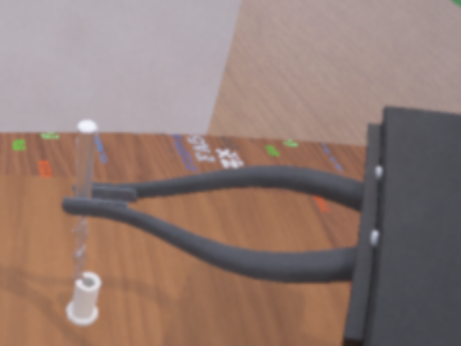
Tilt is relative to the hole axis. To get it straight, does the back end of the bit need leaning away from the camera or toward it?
Away from the camera
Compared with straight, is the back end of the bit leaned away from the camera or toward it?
Toward the camera
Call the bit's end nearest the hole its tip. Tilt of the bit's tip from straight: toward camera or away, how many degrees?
Away, 4°
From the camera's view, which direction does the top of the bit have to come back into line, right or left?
Right
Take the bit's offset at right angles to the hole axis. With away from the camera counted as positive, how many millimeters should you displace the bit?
9.4 mm
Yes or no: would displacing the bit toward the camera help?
No
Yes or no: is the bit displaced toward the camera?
Yes
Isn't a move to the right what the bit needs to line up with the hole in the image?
Yes
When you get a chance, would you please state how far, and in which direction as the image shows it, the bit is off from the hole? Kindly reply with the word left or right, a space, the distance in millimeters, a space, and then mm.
left 5.4 mm
